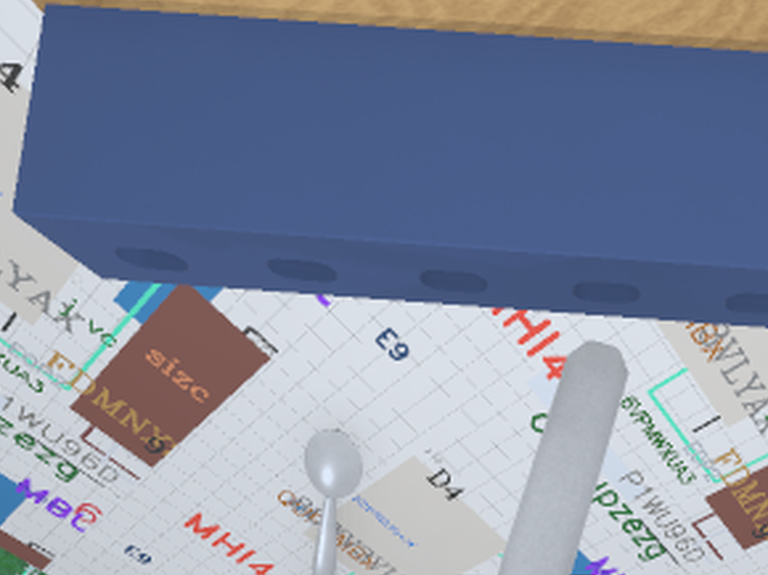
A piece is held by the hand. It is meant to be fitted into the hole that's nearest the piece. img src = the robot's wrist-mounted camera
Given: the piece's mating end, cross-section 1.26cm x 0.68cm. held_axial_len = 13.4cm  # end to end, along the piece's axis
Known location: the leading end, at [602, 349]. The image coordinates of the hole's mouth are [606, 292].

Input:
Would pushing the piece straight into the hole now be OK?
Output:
Not yet. Swing the piece's tail end 11 deg right and 12 deg to the far side, pivoting on its leading end. Twist it 3 deg counterclockwise, as seen from its tail end. Move the piece 2.7 mm to the far side. Then slide it straight in.
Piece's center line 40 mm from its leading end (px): [545, 535]
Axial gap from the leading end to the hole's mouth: 12.9 mm
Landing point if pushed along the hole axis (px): [607, 286]
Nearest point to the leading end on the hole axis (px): [601, 354]
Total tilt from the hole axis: 16 deg
